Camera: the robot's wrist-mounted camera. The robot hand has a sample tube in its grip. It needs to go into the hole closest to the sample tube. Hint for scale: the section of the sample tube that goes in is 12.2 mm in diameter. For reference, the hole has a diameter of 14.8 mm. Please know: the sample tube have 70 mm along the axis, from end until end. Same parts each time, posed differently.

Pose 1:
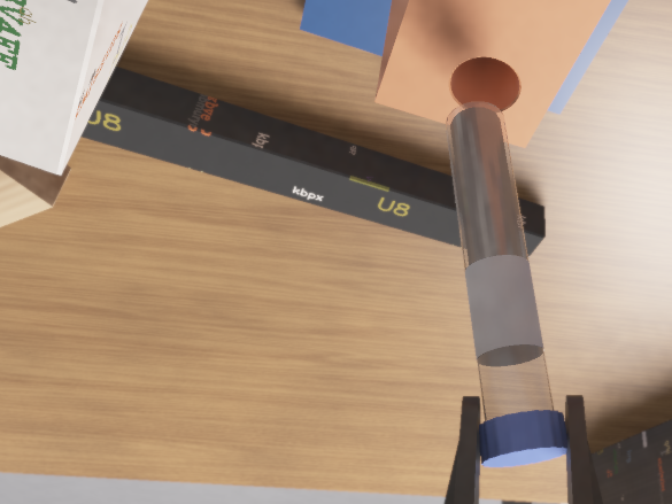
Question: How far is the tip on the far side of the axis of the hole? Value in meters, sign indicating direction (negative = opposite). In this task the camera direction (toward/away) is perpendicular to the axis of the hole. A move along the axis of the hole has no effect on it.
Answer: 0.0004

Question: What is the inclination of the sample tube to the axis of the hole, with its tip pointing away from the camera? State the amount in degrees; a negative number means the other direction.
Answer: -12.9
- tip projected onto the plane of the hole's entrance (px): (475, 87)
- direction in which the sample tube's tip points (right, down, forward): [-0.15, -0.91, 0.38]

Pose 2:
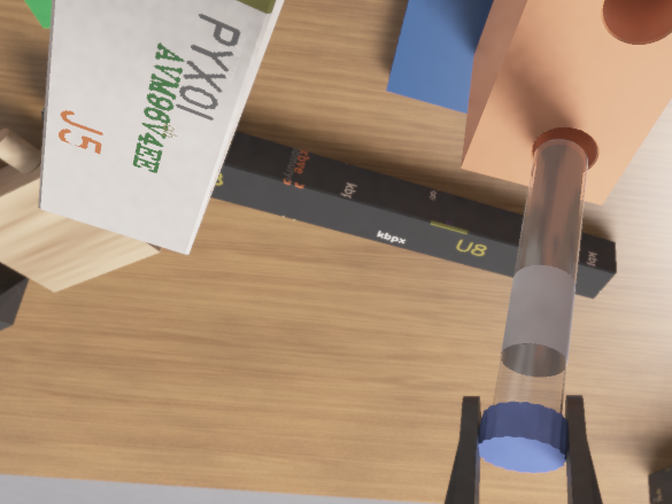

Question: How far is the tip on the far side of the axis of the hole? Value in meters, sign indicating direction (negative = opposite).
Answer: -0.0014

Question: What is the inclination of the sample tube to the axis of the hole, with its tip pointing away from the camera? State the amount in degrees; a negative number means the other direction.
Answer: -0.5
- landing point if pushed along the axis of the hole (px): (561, 148)
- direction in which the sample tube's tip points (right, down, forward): [0.12, -0.81, 0.58]

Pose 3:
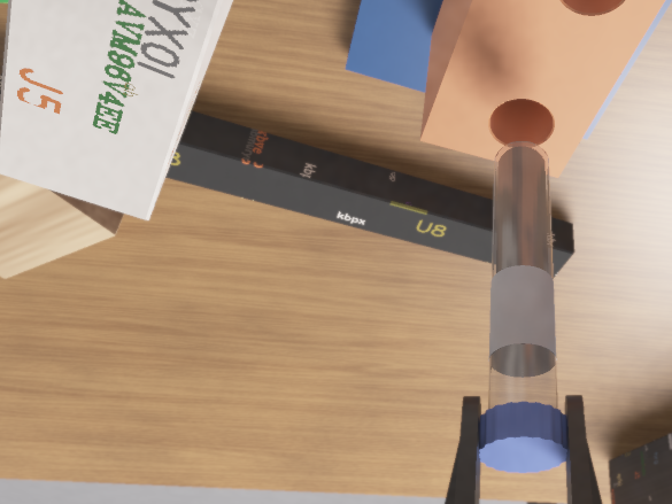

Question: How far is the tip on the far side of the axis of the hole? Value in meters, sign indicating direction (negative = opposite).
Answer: 0.0000

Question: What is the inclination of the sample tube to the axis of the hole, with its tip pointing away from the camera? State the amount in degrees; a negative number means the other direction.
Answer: 0.0
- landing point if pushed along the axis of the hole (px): (521, 124)
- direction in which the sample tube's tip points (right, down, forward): [-0.01, -0.80, 0.60]

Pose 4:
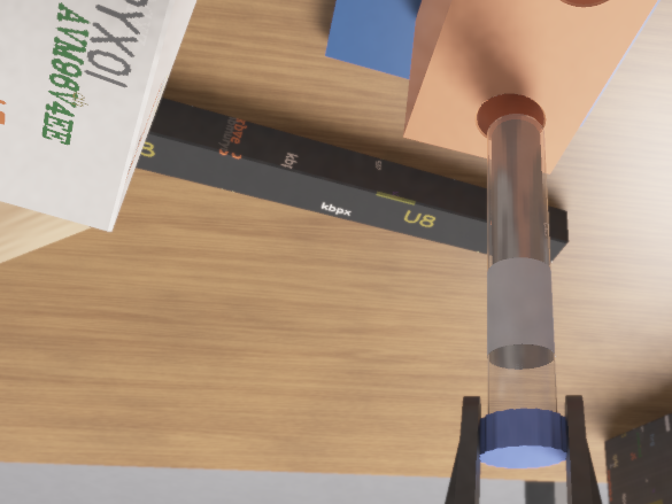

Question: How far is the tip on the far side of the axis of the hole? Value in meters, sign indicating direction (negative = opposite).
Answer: -0.0016

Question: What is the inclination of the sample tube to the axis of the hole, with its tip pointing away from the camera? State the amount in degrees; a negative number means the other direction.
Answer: -5.9
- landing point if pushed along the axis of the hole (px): (515, 114)
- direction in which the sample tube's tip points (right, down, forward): [-0.03, -0.88, 0.47]

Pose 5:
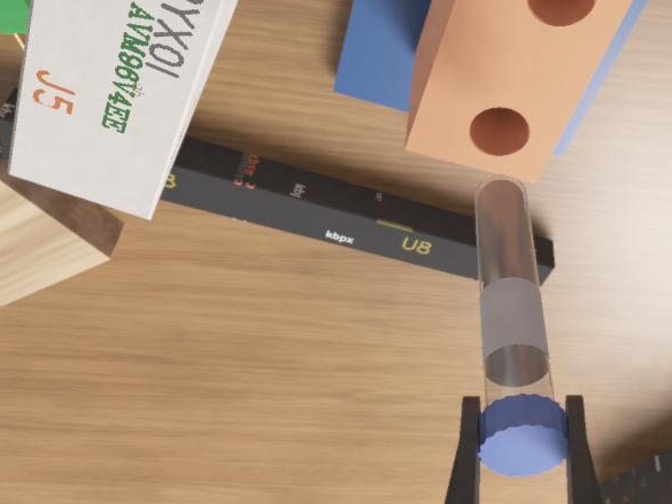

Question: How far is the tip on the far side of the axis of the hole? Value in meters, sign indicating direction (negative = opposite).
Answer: 0.0016

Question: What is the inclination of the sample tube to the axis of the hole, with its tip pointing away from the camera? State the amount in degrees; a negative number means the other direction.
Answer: 5.8
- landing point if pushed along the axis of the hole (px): (499, 137)
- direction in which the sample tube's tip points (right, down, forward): [-0.09, -0.69, 0.72]

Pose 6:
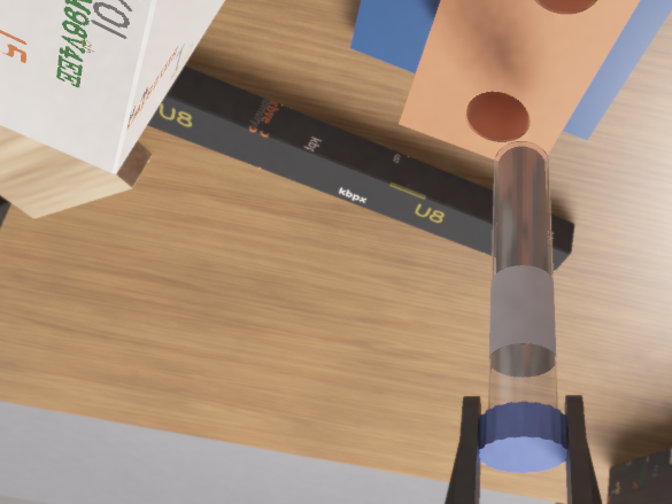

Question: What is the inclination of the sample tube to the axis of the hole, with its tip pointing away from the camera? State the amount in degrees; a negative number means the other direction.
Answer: 1.6
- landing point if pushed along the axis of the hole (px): (528, 123)
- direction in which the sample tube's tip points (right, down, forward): [-0.01, -0.80, 0.60]

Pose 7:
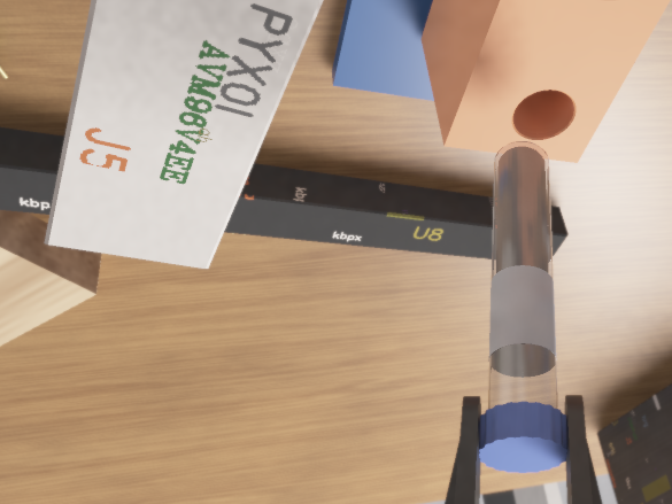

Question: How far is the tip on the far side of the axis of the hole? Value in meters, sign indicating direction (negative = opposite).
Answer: -0.0019

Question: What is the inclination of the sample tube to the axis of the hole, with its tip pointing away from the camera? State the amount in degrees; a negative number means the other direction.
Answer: 3.7
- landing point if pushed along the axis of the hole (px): (510, 120)
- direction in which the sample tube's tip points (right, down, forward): [-0.01, -0.80, 0.60]
